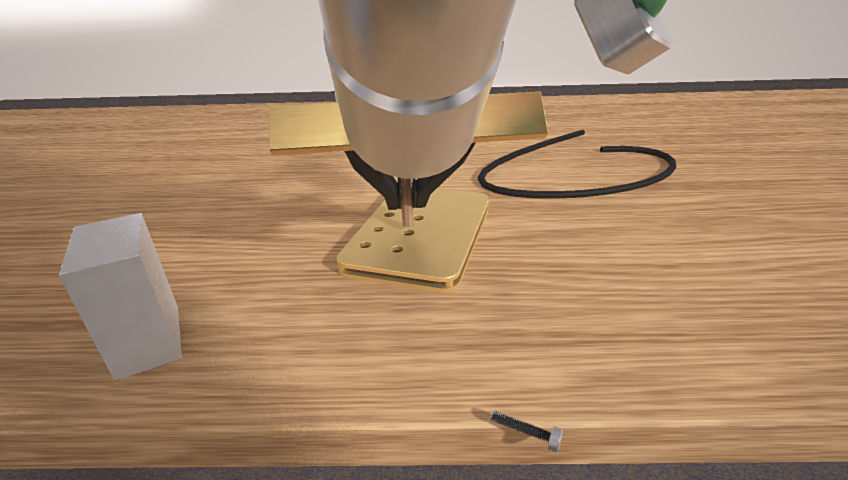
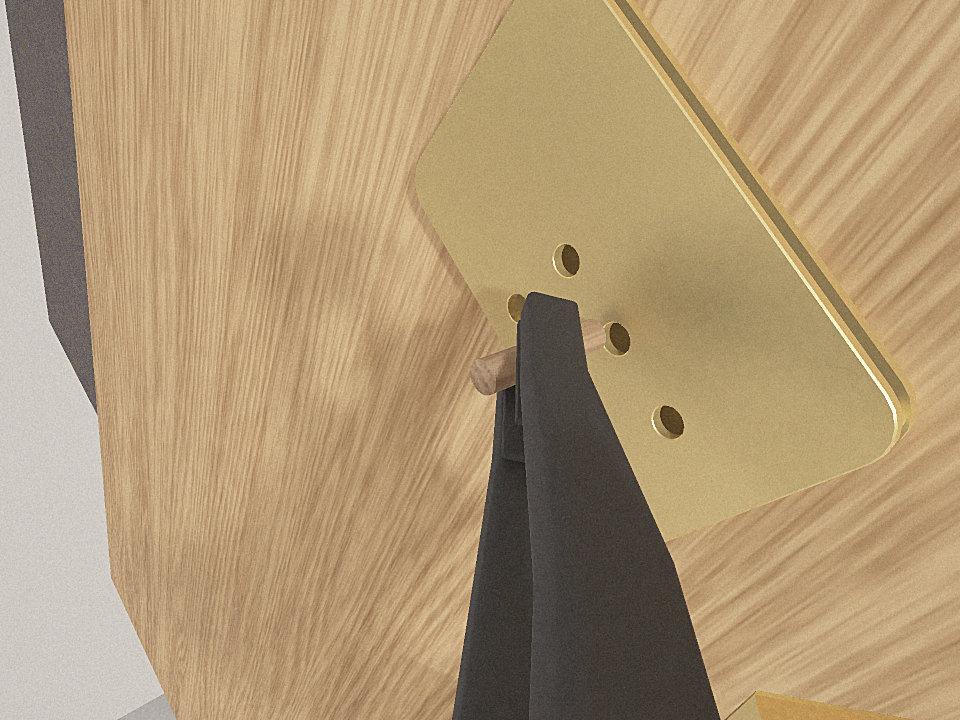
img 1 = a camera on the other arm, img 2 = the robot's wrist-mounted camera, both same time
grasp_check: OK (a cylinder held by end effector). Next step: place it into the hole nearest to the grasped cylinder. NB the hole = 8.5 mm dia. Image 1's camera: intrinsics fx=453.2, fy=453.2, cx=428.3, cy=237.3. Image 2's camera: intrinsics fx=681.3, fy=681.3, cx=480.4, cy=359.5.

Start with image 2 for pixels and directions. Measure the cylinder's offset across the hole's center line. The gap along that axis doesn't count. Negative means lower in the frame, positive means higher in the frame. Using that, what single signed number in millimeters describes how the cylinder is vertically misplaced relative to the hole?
+3.1 mm

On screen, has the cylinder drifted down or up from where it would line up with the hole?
Up

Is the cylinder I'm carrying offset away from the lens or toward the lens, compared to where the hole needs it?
It's offset away from the lens.
